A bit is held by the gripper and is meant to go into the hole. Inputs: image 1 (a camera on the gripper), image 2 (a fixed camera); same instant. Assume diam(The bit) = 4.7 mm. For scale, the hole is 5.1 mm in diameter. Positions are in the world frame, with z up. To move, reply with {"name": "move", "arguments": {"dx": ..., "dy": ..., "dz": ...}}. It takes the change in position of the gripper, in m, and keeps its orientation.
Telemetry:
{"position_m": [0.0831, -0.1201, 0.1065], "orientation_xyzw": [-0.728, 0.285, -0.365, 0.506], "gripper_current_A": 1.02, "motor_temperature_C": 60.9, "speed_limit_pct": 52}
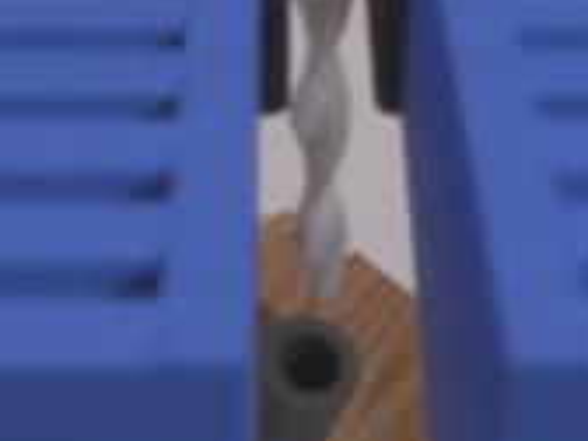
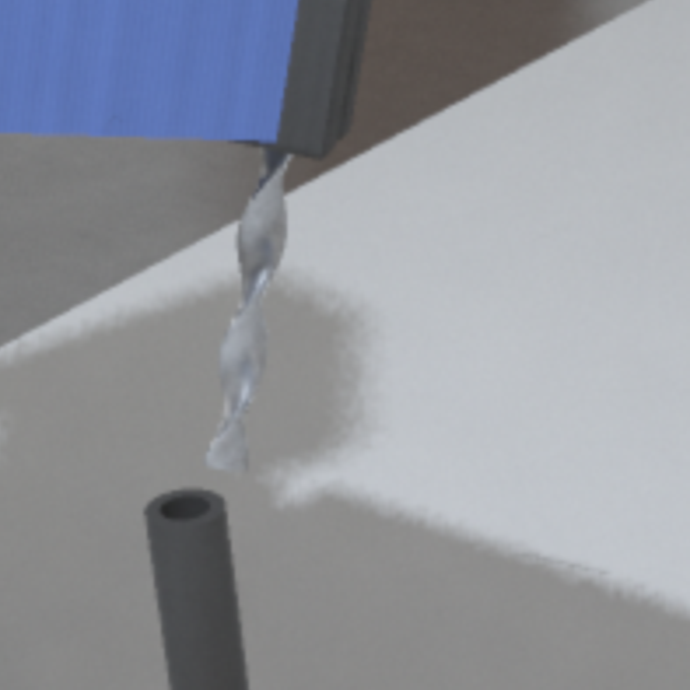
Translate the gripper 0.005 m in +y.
{"name": "move", "arguments": {"dx": 0.0000, "dy": 0.0050, "dz": 0.0000}}

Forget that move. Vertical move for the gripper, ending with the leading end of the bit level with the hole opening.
{"name": "move", "arguments": {"dx": 0.0000, "dy": 0.0000, "dz": -0.0041}}

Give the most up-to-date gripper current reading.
1.02 A
